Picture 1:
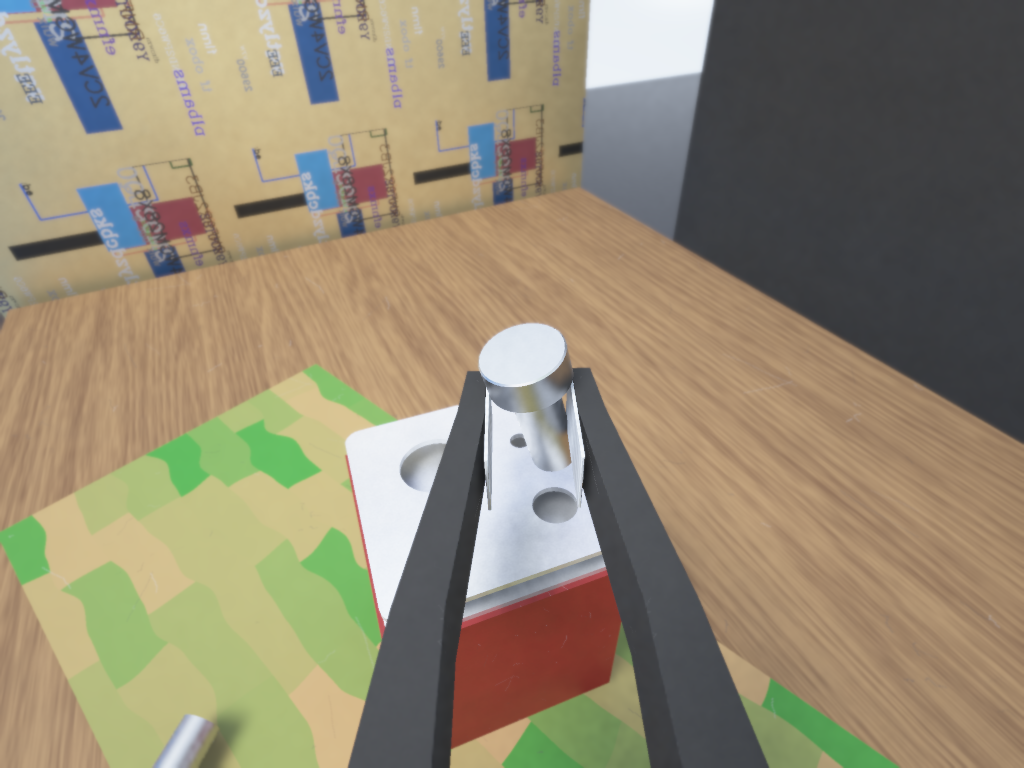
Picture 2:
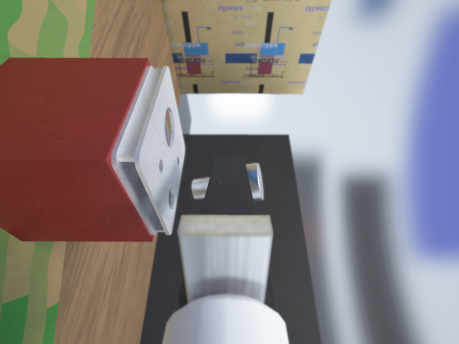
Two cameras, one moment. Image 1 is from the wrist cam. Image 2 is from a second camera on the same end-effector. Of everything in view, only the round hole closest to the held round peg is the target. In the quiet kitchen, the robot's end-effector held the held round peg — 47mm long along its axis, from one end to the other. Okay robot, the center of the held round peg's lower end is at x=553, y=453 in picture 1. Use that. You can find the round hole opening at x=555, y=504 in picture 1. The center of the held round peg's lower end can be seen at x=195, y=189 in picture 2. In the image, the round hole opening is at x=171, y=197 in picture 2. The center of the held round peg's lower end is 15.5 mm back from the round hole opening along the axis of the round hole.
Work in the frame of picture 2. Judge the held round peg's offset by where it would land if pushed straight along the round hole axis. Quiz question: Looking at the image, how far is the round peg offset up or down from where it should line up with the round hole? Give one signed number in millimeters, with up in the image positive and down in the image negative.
+5.7 mm
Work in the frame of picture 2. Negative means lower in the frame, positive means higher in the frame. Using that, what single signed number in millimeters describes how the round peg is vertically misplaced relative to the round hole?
+5.7 mm
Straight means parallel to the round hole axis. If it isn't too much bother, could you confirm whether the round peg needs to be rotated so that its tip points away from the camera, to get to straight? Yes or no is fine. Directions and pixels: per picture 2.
No
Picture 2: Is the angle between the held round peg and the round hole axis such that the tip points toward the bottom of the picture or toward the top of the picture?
down
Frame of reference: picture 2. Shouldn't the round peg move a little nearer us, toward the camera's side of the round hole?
Yes
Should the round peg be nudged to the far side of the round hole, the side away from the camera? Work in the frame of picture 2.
No
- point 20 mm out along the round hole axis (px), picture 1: x=556, y=464
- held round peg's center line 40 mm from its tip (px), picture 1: x=527, y=370
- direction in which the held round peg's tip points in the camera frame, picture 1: [0.24, 0.67, 0.70]
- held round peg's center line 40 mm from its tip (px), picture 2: x=250, y=182
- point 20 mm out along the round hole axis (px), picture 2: x=200, y=198
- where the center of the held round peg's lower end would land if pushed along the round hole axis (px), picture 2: x=174, y=189
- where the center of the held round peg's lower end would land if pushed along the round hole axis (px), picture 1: x=552, y=483
